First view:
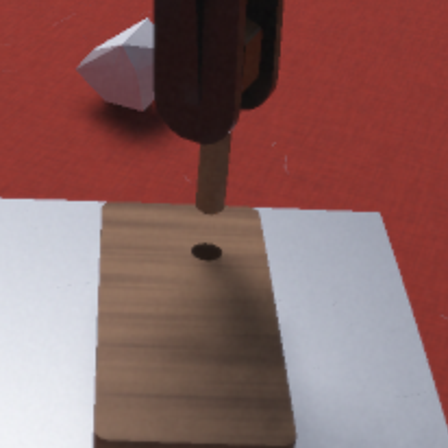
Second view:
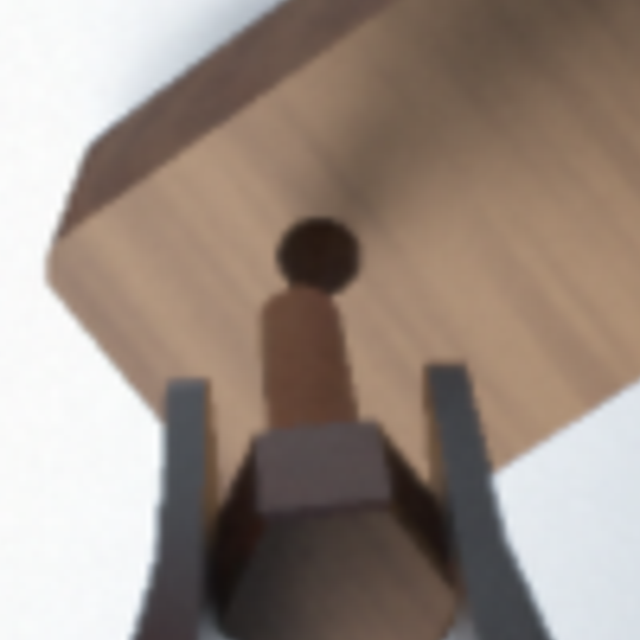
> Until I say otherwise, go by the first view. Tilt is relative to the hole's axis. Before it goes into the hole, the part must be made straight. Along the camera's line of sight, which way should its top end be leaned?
Away from the camera
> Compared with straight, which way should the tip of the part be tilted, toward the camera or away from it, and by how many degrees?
Toward the camera, 6°
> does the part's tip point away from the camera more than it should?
yes
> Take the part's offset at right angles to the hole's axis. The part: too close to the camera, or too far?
Too far
